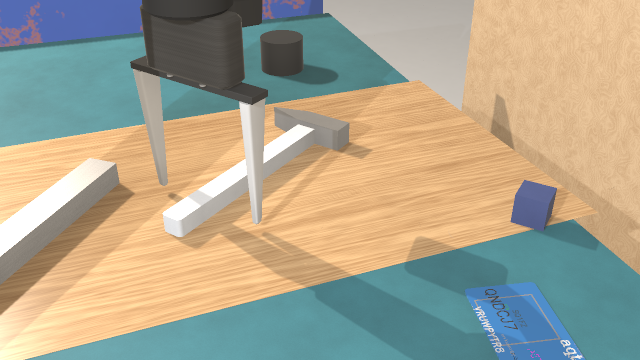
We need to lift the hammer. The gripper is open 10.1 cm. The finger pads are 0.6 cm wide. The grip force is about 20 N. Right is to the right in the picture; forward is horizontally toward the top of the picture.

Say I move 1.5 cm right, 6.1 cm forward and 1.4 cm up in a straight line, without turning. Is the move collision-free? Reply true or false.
true
